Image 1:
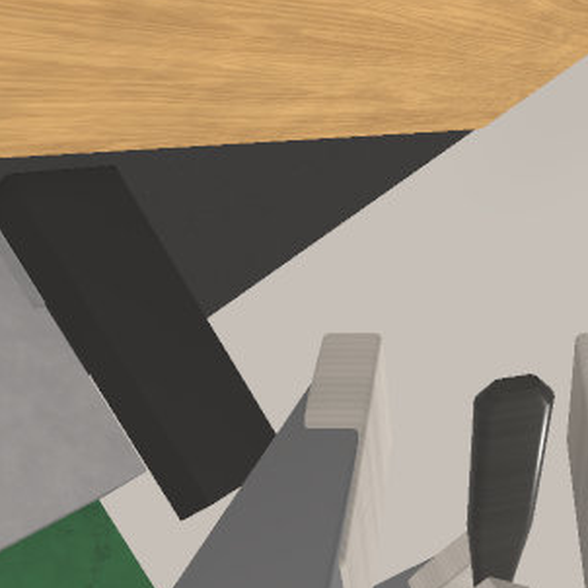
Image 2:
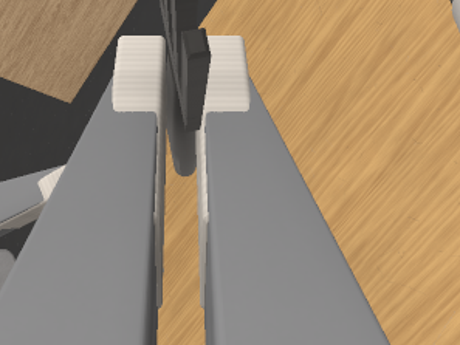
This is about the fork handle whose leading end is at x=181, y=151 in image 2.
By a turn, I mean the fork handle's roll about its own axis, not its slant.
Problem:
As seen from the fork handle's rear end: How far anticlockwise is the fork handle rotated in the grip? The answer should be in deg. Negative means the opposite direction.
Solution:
11
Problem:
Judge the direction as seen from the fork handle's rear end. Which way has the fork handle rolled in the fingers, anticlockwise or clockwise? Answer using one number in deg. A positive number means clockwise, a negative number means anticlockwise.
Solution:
-11
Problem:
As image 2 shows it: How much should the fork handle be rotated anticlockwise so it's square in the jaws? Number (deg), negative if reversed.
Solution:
-11
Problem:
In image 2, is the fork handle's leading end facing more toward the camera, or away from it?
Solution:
Away
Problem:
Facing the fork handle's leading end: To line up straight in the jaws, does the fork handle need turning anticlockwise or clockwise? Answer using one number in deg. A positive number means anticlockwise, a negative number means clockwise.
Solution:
11
